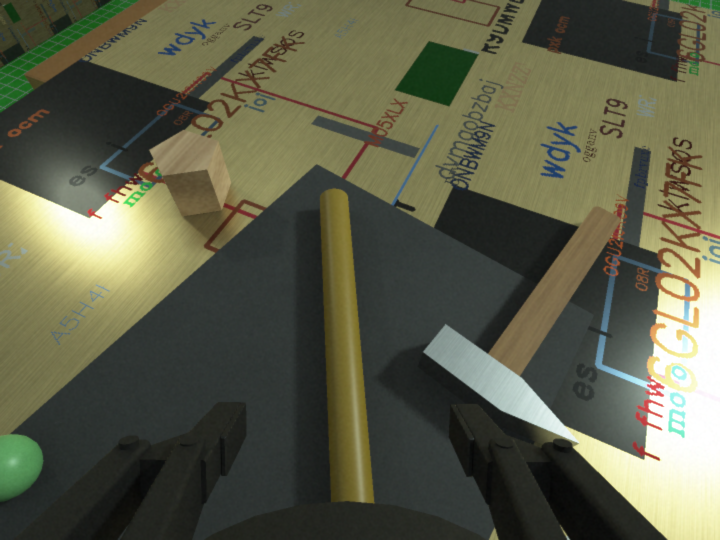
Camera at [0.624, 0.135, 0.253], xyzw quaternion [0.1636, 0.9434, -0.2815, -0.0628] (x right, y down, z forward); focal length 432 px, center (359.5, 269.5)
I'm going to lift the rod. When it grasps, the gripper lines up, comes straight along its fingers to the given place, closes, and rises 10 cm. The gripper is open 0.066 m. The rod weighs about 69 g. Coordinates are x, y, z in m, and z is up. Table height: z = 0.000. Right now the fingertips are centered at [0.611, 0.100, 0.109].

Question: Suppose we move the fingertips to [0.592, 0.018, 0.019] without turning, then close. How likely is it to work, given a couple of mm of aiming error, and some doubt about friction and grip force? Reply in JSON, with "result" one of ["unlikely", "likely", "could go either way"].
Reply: {"result": "could go either way"}

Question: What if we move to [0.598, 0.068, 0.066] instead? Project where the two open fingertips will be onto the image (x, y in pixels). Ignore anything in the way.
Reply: [277, 365] and [423, 367]

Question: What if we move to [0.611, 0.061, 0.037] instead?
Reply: [257, 382] and [387, 383]

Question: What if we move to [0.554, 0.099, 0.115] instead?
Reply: [407, 353] and [599, 355]

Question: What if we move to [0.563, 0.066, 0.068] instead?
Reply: [349, 335] and [489, 337]
